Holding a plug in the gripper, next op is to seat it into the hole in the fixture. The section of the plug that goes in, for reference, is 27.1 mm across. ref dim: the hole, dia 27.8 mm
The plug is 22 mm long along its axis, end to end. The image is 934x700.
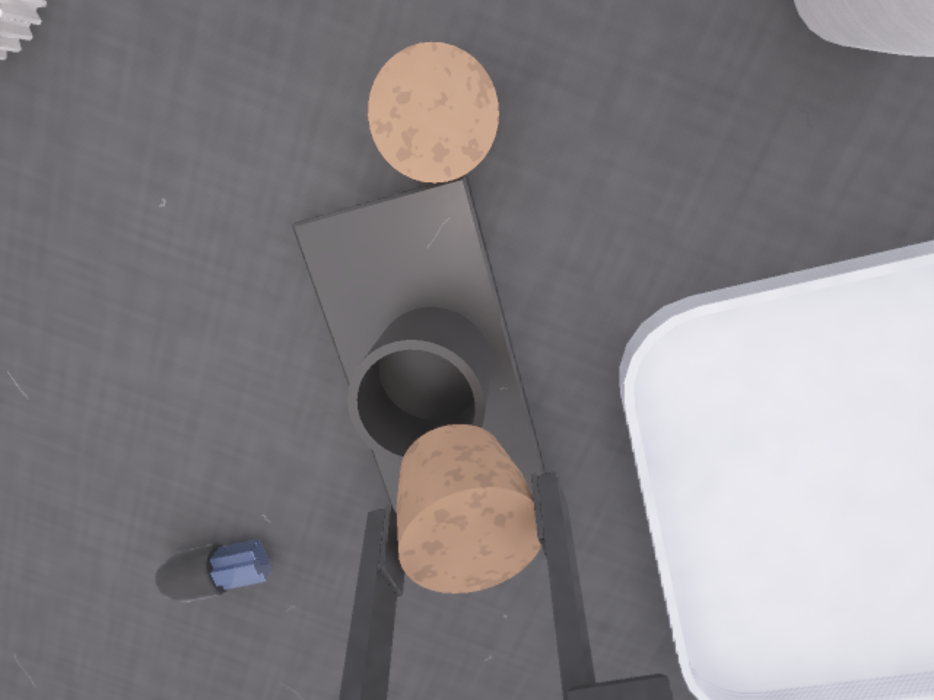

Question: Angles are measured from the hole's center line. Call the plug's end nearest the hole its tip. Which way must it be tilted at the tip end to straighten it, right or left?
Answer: right
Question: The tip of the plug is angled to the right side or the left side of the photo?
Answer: It is angled to the left side.
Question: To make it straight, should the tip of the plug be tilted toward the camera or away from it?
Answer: The tip should be tilted 8° away from the camera.
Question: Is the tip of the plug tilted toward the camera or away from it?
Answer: toward
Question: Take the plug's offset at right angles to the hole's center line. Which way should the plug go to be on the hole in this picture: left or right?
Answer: left
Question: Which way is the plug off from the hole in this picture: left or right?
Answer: right
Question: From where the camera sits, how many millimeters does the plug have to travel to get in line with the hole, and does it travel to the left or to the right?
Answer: 12 mm, to the left
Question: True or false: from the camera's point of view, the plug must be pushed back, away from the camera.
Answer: False
